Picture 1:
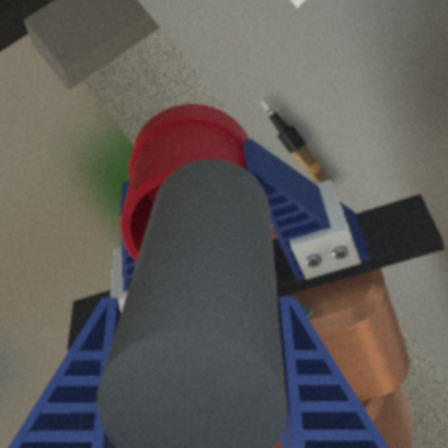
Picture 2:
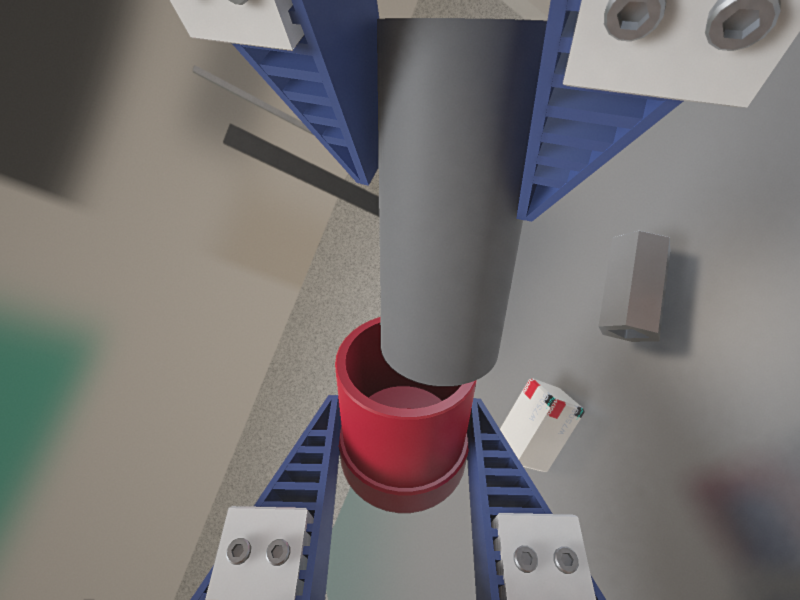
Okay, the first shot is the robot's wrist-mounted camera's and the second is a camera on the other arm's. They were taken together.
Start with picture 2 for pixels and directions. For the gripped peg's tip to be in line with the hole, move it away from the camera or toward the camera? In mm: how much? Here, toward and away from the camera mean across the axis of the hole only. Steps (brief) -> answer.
Picture 2: tip at (439, 344), hole at (406, 358)
Picture 1: tip at (211, 212), hole at (187, 229)
Let g be the gap along the axis, d the offset away from picture 2's camera, and s the offset to the right in picture 2
s ≈ 7.5 mm
In picture 2 it looks 3.6 mm out along the axis: 0.69 g + 0.72 d - 0.04 s = 3.6
In picture 1 it looks -4.5 mm out along the axis: 0.55 g - 0.78 d - 0.31 s = -4.5
Solving: g = 1.6 mm, d = 3.9 mm
Answer: Toward, 3.9 mm

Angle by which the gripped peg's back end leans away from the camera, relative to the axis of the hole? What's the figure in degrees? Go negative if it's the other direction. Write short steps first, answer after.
If it were straight, the gripped peg would be seen about 46° from end-on
It's seen about 51° from end-on
Its back end leans 51 - 46 = 5° away from the camera, so its tip points toward the camera
Answer: +5
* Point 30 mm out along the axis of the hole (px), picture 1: (182, 309)
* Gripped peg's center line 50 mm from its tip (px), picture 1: (197, 344)
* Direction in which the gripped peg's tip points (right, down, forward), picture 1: [0.05, -0.36, 0.93]
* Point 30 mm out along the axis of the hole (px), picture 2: (411, 249)
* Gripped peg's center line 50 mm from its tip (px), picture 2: (457, 122)
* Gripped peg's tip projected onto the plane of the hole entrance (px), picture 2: (438, 349)
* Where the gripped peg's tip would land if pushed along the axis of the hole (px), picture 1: (211, 209)

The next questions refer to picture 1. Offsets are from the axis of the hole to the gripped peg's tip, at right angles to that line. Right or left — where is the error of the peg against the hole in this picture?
Right

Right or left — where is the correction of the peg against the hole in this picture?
Left

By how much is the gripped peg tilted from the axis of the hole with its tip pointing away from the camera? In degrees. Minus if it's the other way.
+5

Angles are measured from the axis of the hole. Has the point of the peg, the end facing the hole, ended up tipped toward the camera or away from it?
Away from it

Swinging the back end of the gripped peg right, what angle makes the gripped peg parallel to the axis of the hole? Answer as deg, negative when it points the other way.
+3

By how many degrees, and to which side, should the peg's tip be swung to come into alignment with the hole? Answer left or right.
3 degrees, left
